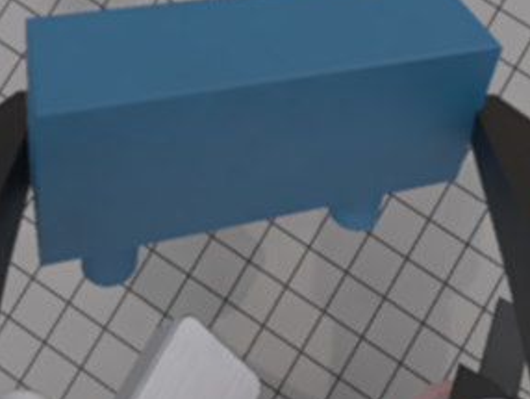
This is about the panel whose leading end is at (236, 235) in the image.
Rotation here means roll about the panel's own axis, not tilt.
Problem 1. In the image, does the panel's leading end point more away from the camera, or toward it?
Away
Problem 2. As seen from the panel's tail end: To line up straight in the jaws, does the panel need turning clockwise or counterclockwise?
Clockwise
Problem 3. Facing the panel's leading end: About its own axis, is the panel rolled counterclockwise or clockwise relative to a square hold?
Clockwise
